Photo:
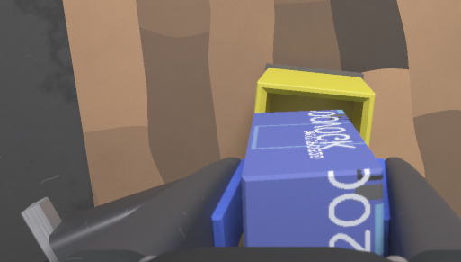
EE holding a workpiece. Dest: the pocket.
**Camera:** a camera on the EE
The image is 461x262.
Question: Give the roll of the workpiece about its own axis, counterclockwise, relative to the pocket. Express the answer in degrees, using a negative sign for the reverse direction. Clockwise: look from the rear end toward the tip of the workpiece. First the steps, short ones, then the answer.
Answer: Across its tip, its midline runs from [257, 155] to [339, 151]
Matched to the pocket, that would run from [257, 150] to [339, 156]
So it's rolled about 7° counterclockwise
Final answer: 7
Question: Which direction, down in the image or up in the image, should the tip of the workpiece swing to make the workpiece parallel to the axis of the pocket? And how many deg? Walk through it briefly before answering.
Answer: Tip at [299, 153]
50 mm back along its center line: [310, 217]
If it were straight, that would be at [295, 215]
The difference has a component of 2.7 px down in the image
At about 4.42 px/mm, that's 2.7 / 4.42 = 0.6 mm
Its rear end leans asin(0.6 / 50) = 1° that way, so its tip points up in the image
Final answer: down, 1 degree
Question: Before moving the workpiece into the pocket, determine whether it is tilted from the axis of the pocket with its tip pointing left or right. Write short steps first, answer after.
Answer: Tip at [299, 153]
50 mm back along its center line: [310, 217]
If it were straight, that would be at [295, 215]
The difference has a component of 15.2 px right
At about 4.59 px/mm, that's 15.2 / 4.59 = 3.3 mm
Its rear end leans asin(3.3 / 50) = 4° that way, so its tip points left
Final answer: left
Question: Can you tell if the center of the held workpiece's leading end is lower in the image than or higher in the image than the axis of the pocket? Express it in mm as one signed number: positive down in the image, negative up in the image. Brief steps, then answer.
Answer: Tip at [299, 153], pocket at [310, 146]
Gap along the axis ≈ 18.8 mm
Pushed straight in, it lands at [300, 139]
Its miss has a component of 7.1 px up in the image
Scale that way ≈ 2.75 px/mm
Offset = 7.1 / 2.75 = 2.6 mm
Final answer: -2.6
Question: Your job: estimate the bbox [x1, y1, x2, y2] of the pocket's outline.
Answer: [256, 93, 364, 196]
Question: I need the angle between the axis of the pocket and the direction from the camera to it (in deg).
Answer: 15 degrees
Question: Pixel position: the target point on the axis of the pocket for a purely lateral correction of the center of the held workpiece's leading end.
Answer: [311, 161]
